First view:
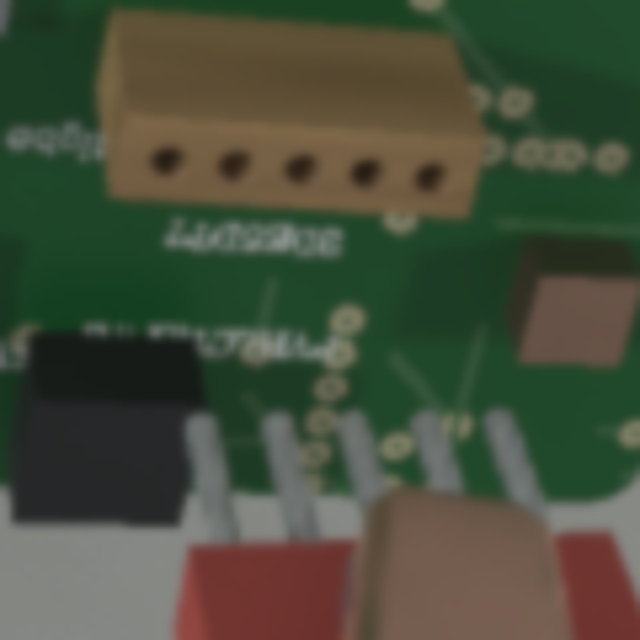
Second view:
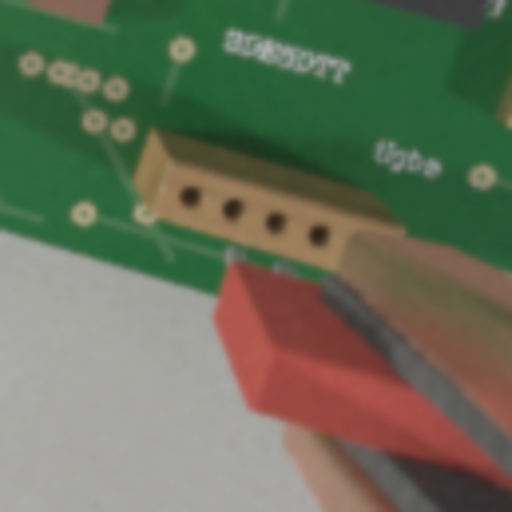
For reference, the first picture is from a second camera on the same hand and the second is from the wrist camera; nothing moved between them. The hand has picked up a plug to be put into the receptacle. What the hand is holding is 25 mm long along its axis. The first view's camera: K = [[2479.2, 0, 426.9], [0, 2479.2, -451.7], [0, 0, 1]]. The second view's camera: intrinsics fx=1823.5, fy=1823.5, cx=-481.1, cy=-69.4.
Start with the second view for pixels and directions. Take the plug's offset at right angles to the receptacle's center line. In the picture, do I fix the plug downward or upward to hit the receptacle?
Fix it downward in the picture.
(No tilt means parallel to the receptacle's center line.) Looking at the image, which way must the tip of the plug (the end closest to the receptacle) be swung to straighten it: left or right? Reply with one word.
left
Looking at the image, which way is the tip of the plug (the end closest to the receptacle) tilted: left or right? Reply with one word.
right
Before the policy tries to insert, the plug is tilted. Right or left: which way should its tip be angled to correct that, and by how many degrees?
Left, 2 degrees
